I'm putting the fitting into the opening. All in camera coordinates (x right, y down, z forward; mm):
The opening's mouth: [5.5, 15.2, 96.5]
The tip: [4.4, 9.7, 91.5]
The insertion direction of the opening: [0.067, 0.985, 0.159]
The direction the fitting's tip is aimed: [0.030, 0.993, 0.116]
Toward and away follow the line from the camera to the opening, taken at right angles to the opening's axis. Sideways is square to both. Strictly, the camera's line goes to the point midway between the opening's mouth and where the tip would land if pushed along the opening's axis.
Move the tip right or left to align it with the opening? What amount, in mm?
0.6 mm right
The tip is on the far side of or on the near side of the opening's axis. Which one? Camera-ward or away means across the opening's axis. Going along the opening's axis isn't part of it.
near side
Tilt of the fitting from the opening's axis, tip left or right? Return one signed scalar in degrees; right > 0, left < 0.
-2
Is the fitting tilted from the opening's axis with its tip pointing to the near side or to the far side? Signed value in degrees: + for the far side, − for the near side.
-3
